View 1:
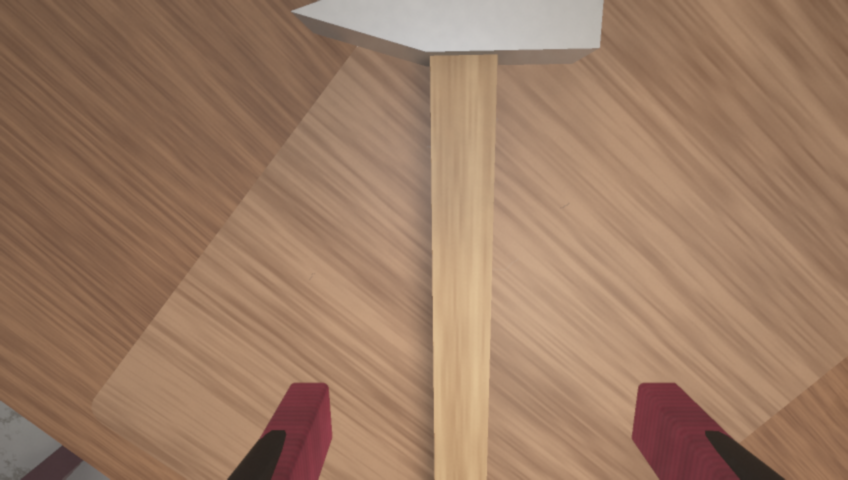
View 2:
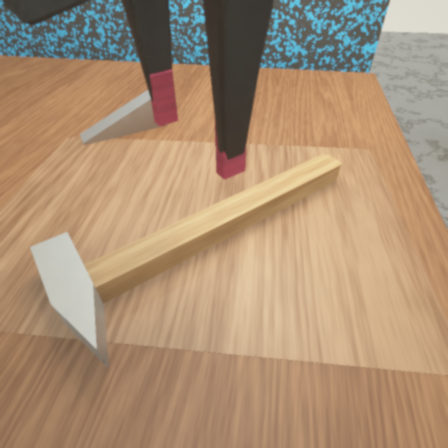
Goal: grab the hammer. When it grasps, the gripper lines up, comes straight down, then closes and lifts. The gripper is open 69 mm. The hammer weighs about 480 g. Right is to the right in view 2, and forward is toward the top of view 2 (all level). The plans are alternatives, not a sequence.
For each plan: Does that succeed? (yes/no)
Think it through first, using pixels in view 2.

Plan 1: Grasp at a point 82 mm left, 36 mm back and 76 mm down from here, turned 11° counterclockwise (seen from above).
Open fingertips: (65, 241) and (113, 292)
Their height above the table: 13 mm
Way in: clear.
The fingers overlap it by 13 mm from their tips.
Width at the pads: 58 mm
Once gripped, the pads press on it about 10° from head-on.
Weight: about 480 g
Center of mass: (99, 275), 16 mm horizontally from the middle of where it's gripped
The pads can hold that.
Answer: yes

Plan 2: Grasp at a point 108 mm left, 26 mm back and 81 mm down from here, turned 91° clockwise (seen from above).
Open fingertips: (9, 279) and (103, 239)
Their height above the table: 8 mm
Way in: clear.
The fingers overlap it by 18 mm from their tips.
Width at the pads: 25 mm
Once gripped, the pads press on it head-on.
Weight: about 480 g
Center of mass: (99, 275), 43 mm horizontally from the middle of where it's gripped
The pads can hold that.
Answer: yes
